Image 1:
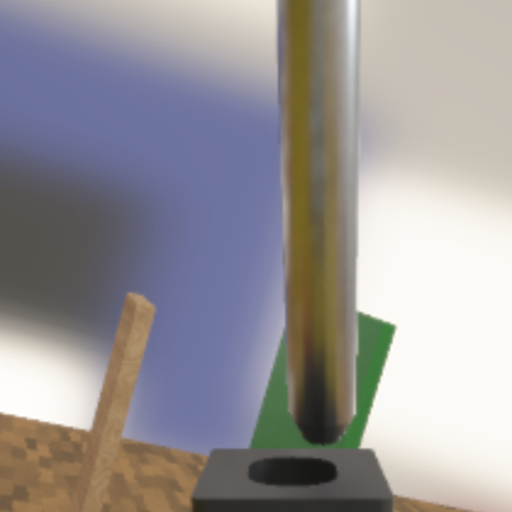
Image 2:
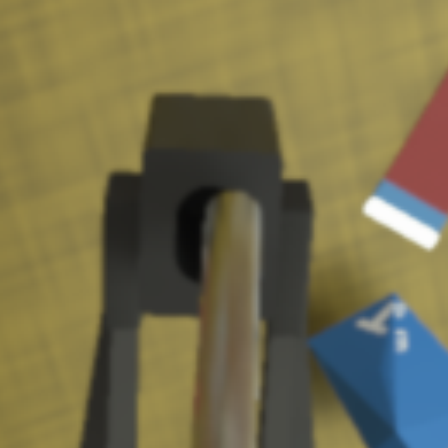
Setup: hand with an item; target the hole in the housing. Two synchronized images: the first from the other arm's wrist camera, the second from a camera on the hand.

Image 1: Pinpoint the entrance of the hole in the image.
(292, 470)
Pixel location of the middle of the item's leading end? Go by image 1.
(321, 428)
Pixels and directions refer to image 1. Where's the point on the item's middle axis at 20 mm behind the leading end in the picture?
(319, 269)
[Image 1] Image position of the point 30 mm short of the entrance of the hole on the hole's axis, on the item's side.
(292, 199)
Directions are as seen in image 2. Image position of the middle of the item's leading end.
(234, 211)
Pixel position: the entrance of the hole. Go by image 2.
(209, 236)
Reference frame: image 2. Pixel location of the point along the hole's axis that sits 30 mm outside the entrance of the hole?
(208, 304)
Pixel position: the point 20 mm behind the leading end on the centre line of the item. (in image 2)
(230, 303)
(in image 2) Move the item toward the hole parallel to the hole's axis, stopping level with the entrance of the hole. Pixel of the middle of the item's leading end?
(234, 204)
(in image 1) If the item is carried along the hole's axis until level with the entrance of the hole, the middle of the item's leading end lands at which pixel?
(321, 460)
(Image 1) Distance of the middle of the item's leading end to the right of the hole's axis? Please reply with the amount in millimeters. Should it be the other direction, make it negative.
3.3
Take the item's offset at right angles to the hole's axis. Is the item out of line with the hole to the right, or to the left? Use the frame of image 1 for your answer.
right
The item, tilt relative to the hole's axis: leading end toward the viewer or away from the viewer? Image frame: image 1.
Away
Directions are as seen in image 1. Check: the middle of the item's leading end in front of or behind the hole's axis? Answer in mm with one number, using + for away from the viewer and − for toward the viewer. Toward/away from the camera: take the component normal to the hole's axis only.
5.0
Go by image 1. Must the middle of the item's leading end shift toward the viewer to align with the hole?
Yes
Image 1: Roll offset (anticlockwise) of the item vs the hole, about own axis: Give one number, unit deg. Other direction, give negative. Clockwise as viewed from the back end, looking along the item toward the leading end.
2.8
